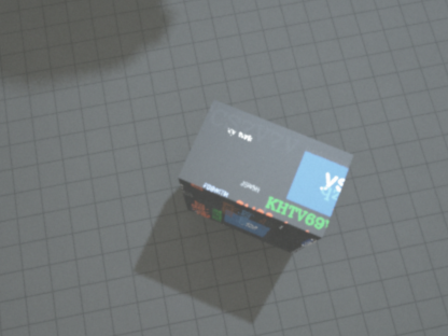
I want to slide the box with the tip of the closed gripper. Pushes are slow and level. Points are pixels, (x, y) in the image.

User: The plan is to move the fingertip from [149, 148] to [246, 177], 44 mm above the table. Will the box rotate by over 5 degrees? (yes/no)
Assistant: no

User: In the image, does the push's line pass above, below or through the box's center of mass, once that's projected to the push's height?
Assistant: Through it
